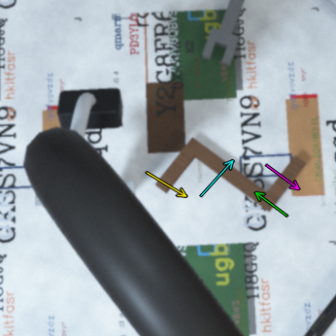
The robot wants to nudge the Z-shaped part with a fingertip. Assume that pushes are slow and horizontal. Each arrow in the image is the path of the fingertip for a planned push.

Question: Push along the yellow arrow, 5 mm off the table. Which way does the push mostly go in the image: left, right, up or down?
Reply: right

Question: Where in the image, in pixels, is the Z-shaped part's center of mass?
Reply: (230, 174)

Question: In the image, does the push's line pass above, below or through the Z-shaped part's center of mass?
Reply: Below it

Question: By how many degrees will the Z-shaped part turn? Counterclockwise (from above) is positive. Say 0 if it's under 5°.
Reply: 15
